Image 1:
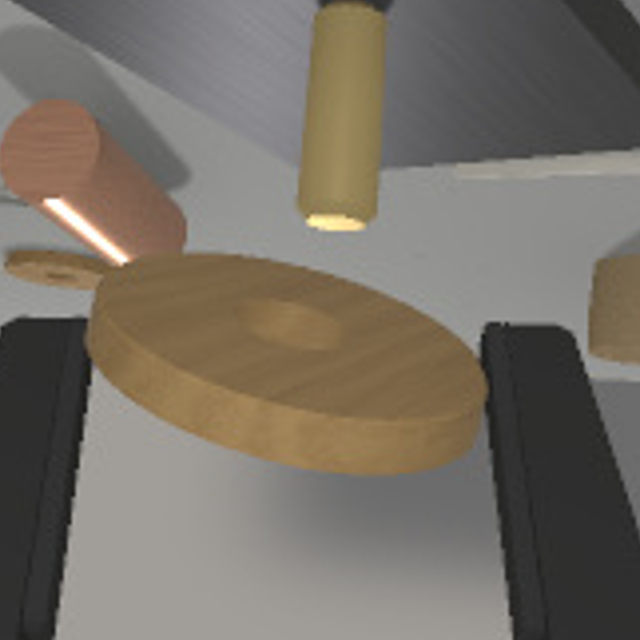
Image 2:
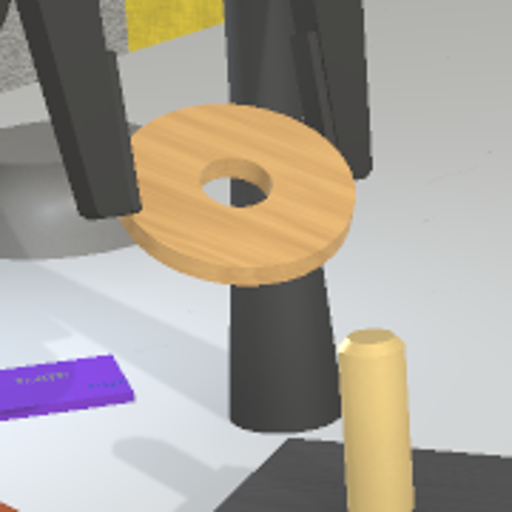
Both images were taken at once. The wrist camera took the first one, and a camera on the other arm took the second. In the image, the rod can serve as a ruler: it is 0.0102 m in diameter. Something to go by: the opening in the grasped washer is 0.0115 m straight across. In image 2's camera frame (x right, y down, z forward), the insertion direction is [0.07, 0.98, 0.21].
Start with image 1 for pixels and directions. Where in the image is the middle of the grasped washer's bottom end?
(292, 323)
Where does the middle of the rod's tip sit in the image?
(335, 223)
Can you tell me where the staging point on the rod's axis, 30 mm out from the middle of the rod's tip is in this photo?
(315, 499)
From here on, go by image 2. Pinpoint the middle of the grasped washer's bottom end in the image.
(233, 201)
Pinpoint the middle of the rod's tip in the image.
(370, 336)
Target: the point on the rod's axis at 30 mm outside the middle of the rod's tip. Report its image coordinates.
(359, 143)
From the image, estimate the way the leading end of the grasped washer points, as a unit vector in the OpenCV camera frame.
[-0.10, 0.77, 0.64]
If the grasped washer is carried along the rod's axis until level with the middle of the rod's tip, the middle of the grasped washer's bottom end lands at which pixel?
(240, 303)
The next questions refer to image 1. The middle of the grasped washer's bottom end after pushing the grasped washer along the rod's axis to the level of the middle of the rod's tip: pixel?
(307, 151)
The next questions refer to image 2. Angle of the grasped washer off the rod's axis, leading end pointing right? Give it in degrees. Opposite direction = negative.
-10
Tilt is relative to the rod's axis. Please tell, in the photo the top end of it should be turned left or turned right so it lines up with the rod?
left
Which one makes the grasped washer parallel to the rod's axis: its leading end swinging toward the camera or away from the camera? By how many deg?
toward, 28°
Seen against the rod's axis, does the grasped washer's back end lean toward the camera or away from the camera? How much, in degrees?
toward, 28°
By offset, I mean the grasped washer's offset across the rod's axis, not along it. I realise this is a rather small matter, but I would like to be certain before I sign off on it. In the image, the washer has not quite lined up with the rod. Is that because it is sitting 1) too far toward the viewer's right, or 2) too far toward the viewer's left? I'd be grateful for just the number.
2
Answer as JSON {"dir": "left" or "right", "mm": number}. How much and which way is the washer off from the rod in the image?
{"dir": "left", "mm": 19.8}
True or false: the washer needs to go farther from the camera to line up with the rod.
False
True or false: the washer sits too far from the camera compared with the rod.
True
